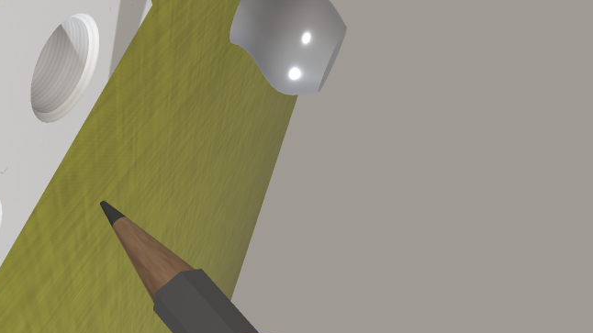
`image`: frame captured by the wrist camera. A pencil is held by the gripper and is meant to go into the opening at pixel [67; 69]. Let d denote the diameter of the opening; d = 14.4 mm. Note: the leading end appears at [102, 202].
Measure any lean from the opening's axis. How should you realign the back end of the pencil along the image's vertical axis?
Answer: Tilt it up

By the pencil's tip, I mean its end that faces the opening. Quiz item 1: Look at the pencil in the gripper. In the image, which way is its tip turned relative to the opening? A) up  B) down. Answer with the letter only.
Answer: A

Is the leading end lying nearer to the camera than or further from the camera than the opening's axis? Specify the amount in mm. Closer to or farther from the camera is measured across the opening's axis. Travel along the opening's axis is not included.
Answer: 27.9 mm further

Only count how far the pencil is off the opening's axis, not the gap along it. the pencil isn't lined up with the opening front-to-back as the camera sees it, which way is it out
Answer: back, away from the camera

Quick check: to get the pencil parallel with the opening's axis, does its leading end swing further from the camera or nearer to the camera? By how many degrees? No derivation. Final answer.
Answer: 22 deg nearer

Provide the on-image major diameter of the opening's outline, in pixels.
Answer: 101

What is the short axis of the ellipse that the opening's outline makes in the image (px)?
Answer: 49

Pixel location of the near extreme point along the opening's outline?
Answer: [45, 53]

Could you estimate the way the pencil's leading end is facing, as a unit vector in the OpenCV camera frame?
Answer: [-0.69, -0.68, 0.24]

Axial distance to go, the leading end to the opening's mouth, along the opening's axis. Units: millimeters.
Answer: 3.1 mm

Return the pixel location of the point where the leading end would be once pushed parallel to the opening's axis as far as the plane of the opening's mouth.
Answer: [86, 195]
